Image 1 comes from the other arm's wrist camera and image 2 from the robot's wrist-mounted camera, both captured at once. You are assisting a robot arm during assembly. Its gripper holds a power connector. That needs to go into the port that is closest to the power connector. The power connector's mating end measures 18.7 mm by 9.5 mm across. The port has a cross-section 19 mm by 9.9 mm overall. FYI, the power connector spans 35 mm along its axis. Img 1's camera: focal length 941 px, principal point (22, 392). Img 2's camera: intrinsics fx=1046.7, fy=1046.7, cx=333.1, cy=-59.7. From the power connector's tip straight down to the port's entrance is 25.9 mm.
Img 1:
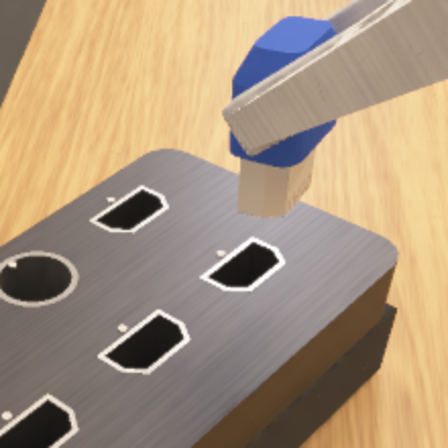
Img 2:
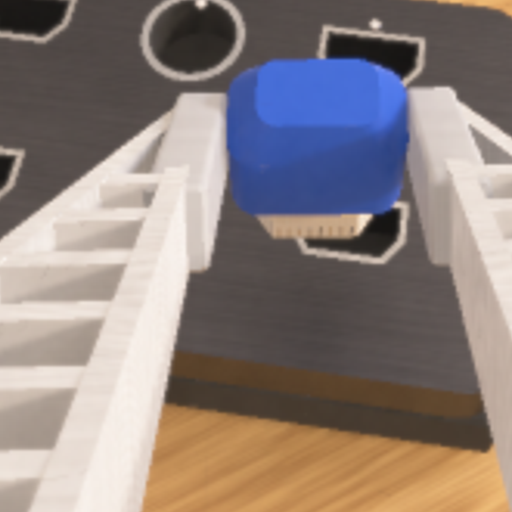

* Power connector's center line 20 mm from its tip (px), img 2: (316, 148)
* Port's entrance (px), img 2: (347, 226)
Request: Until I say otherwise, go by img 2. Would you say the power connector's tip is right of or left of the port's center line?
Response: Left
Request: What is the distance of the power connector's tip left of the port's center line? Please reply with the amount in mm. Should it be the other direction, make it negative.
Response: 5.7
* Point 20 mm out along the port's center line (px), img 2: (350, 182)
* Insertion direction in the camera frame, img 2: [-0.01, 0.59, 0.80]
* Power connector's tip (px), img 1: (276, 196)
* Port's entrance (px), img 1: (246, 266)
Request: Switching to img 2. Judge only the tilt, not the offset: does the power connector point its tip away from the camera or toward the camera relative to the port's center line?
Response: Toward
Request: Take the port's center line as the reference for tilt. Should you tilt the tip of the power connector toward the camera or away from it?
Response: away
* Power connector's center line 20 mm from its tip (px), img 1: (285, 110)
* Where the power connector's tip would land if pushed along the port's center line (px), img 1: (262, 290)
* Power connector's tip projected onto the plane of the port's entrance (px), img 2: (315, 265)
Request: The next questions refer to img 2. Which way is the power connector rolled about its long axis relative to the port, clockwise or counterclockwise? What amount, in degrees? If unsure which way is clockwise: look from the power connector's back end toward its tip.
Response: 10 deg counterclockwise
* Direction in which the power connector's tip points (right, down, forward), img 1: [0.09, 0.73, 0.67]
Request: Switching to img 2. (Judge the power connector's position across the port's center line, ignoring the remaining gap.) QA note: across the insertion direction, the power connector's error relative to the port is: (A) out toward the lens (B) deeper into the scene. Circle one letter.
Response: A
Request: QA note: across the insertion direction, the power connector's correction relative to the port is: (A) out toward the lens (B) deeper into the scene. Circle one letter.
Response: B
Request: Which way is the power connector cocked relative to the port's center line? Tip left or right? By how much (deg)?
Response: 1 deg left
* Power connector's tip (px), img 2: (314, 209)
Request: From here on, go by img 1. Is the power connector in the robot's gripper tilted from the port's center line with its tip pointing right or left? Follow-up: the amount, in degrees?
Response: 3 deg right
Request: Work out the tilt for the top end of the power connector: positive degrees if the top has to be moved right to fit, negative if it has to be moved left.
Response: +3°
